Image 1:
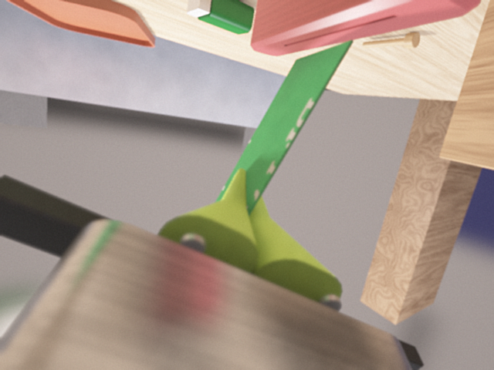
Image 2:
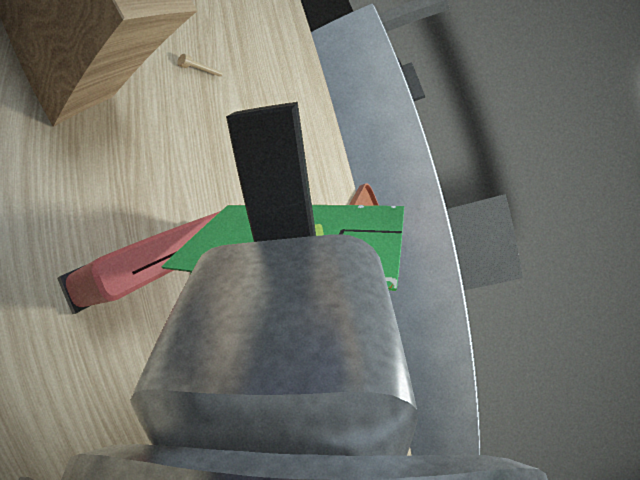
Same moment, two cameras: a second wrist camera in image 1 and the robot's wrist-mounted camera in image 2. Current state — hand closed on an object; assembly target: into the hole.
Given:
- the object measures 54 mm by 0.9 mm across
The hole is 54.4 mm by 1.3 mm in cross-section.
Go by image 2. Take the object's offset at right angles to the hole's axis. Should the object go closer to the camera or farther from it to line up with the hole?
Closer

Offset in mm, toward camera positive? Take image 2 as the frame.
-9.2 mm

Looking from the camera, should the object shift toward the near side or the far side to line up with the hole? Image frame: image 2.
Near side

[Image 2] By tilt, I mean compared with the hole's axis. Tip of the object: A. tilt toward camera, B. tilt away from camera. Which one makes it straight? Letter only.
B

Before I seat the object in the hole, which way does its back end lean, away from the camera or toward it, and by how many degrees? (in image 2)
Away from the camera, by 9 degrees.

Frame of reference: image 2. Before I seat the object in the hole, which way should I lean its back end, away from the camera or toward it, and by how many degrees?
Toward the camera, by 9 degrees.

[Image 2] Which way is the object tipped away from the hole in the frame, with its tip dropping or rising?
rising

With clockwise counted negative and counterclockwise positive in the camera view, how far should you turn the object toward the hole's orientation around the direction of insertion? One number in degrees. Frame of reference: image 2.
-14°

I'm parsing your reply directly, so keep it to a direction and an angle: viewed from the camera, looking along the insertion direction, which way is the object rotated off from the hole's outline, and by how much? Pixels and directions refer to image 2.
counterclockwise 14°

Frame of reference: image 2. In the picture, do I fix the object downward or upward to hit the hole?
Fix it downward in the picture.
